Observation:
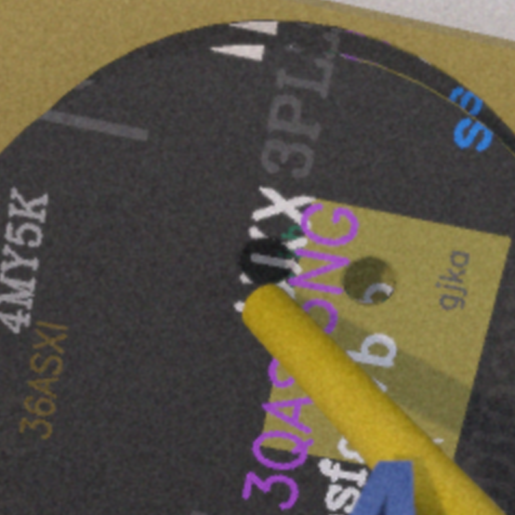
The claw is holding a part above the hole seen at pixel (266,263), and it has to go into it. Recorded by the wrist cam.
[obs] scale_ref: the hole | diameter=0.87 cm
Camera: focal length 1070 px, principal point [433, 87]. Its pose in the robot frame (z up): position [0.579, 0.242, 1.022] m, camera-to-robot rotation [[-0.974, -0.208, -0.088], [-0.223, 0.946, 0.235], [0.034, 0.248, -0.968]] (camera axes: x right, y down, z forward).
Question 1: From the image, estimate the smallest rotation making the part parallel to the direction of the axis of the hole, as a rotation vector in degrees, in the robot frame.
[-1, 32, 0]
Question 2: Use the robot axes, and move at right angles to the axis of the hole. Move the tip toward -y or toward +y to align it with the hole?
-y
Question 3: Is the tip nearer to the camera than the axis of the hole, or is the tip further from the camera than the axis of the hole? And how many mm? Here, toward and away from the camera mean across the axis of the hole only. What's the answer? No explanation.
6.4 mm further
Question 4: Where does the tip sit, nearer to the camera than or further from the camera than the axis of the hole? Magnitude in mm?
6.4 mm further
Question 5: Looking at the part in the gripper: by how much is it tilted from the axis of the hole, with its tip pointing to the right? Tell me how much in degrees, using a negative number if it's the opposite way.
-32
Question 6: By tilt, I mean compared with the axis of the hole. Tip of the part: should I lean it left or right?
Right.
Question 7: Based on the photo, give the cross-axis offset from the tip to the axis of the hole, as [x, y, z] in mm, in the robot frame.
[1.0, -6.5, 0.0]
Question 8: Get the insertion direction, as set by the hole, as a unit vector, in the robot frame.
[0.00, 0.00, -1.00]
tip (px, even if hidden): [263, 305]
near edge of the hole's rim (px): [272, 239]
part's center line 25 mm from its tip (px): [336, 384]
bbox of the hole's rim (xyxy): [239, 238, 292, 287]
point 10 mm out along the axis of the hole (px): [258, 290]
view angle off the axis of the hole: 25°
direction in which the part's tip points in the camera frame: [-0.55, -0.30, 0.78]
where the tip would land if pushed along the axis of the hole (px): [265, 300]
